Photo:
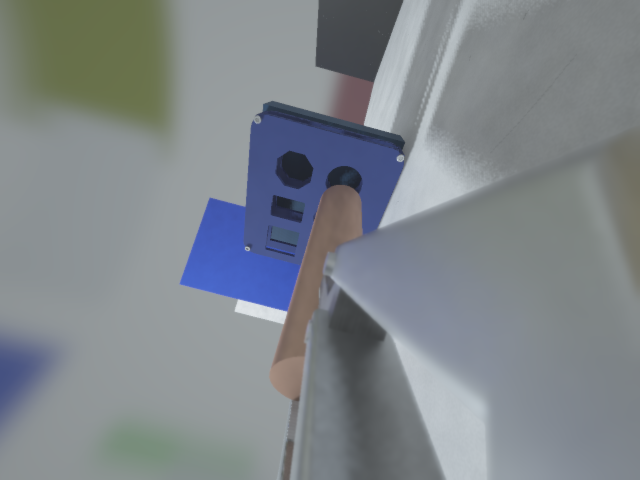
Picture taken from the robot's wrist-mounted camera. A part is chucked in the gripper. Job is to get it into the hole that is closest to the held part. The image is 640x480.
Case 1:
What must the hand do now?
Move the part 0.7 mm right. Then guide it straight in.
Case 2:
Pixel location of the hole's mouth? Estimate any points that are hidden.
(343, 184)
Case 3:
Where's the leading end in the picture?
(340, 204)
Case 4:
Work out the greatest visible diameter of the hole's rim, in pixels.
37
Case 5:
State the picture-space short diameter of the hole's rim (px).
35
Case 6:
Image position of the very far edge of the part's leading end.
(338, 222)
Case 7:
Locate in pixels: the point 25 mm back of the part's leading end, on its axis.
(338, 221)
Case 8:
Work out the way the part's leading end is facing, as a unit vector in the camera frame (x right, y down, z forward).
[0.13, -0.54, 0.83]
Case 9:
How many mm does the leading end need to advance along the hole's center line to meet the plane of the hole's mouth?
39.8 mm
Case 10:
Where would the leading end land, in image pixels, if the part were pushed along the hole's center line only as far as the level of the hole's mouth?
(343, 183)
